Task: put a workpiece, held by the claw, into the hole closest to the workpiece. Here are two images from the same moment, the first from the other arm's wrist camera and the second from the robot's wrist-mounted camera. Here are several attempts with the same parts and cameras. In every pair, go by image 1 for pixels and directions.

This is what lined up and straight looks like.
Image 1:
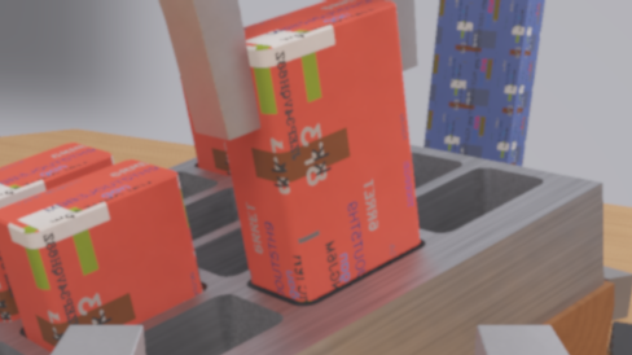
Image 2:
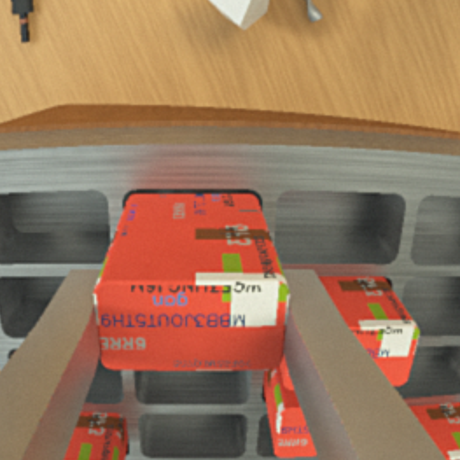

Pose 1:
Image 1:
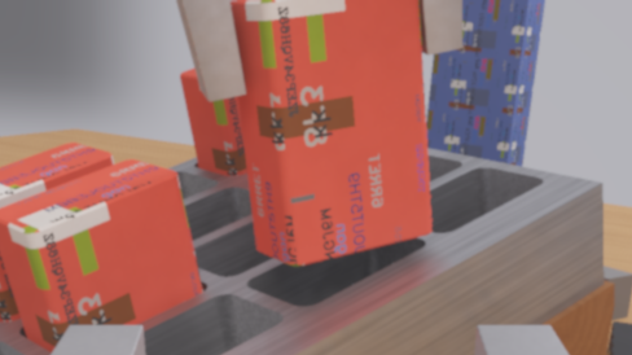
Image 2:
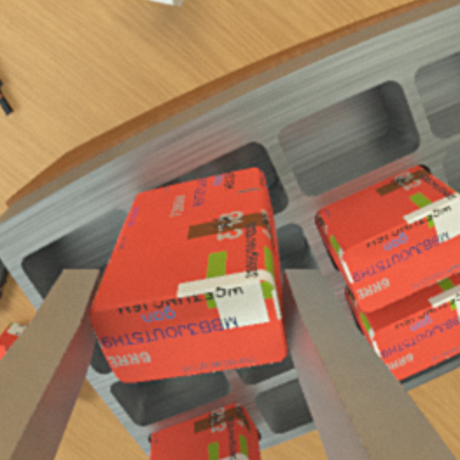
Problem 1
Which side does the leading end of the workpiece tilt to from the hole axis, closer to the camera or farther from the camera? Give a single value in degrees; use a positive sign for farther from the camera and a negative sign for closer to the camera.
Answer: -8.2

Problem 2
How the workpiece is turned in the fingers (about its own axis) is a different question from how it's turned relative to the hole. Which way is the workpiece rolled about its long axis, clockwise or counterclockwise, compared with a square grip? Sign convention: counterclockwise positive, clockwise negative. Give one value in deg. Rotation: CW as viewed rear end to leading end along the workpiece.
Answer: 15.4

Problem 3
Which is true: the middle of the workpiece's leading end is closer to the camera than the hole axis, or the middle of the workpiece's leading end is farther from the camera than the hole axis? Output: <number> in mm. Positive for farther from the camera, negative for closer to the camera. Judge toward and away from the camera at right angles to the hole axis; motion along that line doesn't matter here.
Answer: 2.8
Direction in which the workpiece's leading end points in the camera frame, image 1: [0.10, 0.93, 0.35]

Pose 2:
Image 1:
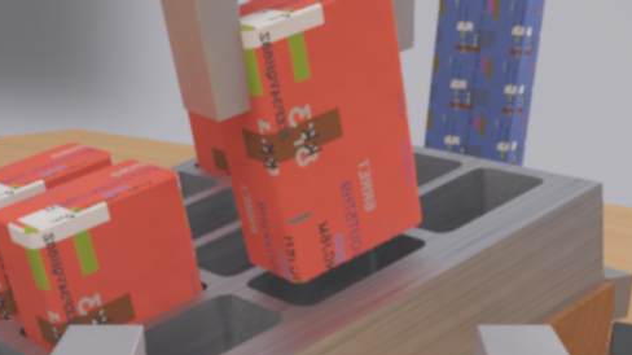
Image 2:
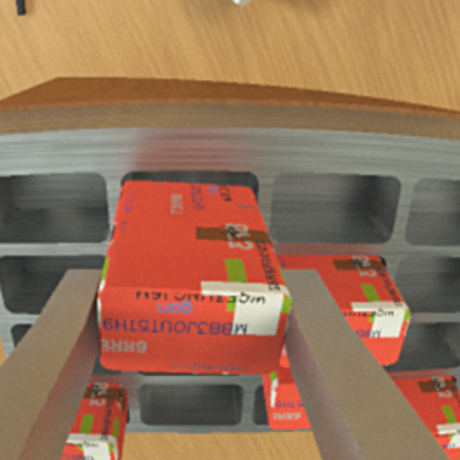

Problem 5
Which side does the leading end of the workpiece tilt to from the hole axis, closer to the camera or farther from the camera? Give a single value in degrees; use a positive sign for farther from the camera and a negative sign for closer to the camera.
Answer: 1.6

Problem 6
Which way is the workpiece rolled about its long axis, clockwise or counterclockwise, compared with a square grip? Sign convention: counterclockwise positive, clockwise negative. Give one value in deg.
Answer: -4.4

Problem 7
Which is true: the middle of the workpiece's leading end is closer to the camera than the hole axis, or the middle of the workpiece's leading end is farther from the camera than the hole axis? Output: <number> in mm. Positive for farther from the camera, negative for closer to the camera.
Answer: 1.3
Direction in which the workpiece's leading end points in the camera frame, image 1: [0.17, 0.85, 0.51]
